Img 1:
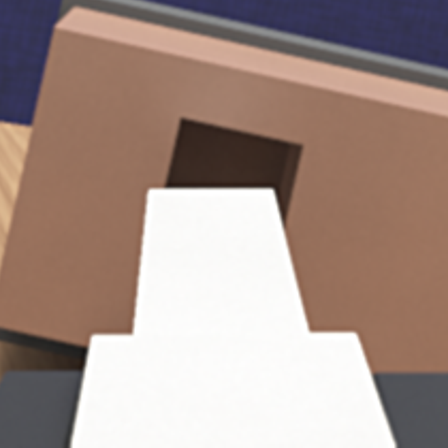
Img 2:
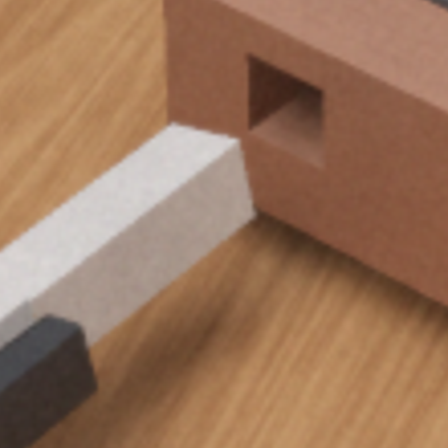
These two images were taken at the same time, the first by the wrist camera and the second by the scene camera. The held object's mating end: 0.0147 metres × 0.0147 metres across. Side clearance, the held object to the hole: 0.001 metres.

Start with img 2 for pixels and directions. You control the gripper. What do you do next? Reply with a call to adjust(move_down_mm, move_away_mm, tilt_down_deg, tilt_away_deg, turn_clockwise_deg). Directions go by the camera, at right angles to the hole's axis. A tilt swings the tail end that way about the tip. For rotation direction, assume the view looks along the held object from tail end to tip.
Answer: adjust(-0.9, -3.2, -1, 2, 12)
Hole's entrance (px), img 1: (228, 192)
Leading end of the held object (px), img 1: (210, 251)
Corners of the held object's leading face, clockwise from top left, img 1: (149, 190), (272, 189), (270, 311), (148, 312)
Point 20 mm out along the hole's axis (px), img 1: (227, 235)
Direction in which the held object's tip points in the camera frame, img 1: [-0.05, -0.02, 1.00]
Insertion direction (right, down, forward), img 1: [-0.02, -0.02, 1.00]
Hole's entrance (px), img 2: (285, 111)
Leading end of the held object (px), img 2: (213, 169)
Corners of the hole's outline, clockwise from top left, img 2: (247, 52), (323, 90), (323, 169), (248, 131)
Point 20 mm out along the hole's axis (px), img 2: (209, 166)
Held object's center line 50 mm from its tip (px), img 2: (18, 320)
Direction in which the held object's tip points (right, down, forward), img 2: [0.58, -0.55, 0.61]
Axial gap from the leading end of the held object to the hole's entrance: 17.3 mm
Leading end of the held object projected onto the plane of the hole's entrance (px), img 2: (279, 122)
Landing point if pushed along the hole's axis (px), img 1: (212, 212)
